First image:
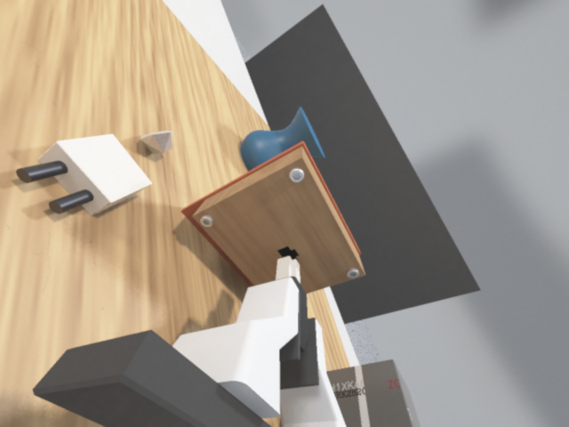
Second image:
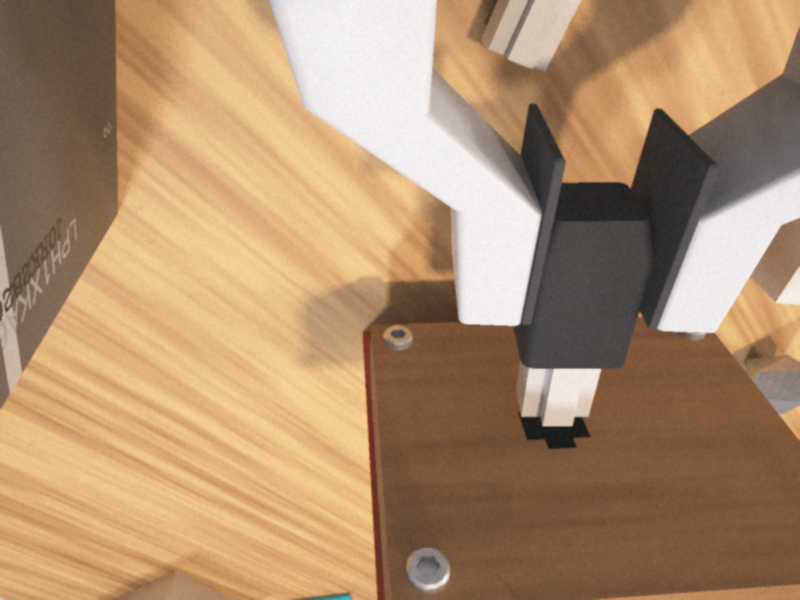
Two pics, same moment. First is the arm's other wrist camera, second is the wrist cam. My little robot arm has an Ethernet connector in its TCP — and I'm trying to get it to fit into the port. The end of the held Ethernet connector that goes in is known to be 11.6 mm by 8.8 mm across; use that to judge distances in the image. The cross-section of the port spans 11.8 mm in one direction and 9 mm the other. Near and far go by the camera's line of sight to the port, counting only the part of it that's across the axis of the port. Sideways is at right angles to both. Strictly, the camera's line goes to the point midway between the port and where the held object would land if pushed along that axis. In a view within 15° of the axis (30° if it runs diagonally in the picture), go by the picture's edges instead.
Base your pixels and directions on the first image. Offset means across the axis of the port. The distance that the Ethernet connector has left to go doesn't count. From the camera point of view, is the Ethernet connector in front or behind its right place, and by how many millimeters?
Behind, 1 mm
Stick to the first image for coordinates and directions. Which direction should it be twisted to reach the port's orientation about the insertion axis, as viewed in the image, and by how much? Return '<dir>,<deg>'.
counterclockwise,6
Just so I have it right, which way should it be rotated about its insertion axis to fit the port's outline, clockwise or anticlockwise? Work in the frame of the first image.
Anticlockwise
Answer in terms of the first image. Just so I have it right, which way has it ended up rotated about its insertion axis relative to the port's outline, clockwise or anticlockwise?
Clockwise
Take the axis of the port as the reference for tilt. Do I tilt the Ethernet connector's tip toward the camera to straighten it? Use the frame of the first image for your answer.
No.
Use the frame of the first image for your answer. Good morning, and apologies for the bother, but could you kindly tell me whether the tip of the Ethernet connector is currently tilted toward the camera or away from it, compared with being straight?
Toward
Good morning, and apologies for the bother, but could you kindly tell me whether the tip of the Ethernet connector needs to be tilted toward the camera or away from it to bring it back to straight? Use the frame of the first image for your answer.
Away
